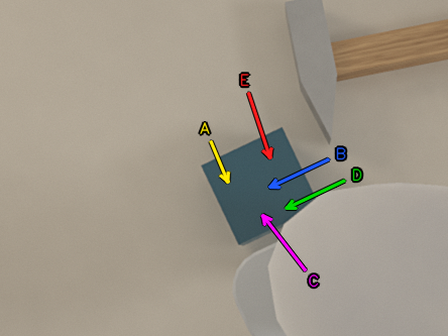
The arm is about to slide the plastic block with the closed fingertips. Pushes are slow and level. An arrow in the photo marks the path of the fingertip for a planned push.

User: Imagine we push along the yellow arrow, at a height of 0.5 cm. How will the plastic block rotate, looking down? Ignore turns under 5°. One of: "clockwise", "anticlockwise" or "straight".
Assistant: anticlockwise
